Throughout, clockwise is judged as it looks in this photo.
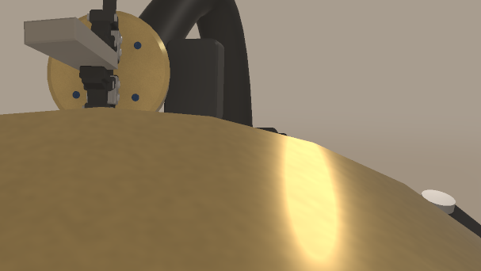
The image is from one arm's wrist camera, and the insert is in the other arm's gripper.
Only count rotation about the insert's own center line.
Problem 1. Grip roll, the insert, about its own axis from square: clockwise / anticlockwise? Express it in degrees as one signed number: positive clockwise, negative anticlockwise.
-5
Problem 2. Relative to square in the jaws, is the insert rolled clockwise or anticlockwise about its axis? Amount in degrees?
anticlockwise, 5°
